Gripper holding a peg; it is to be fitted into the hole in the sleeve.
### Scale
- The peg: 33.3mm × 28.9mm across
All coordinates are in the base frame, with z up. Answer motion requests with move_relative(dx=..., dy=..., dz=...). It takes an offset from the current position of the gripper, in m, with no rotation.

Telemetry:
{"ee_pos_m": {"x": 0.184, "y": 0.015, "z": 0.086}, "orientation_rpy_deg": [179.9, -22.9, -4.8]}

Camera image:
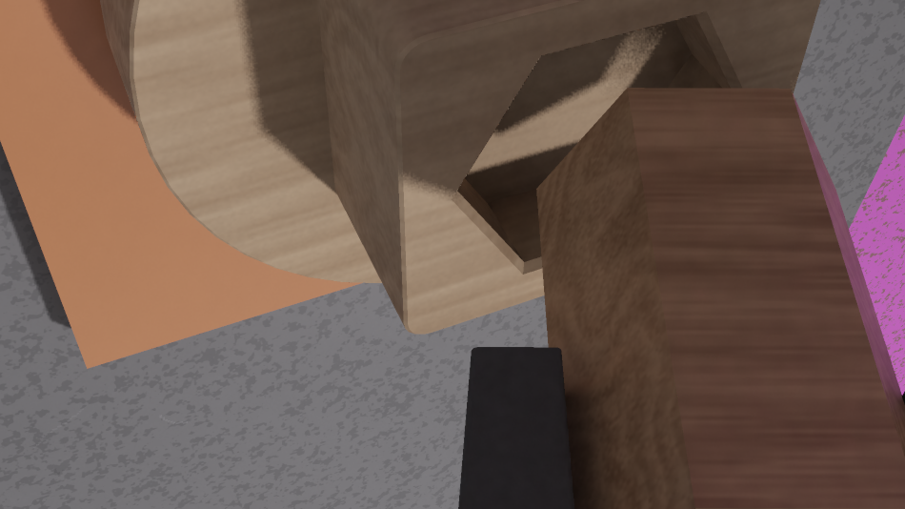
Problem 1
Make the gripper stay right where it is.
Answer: move_relative(dx=0.000, dy=0.000, dz=0.000)
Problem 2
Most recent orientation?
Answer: [179.9, -22.9, -4.8]
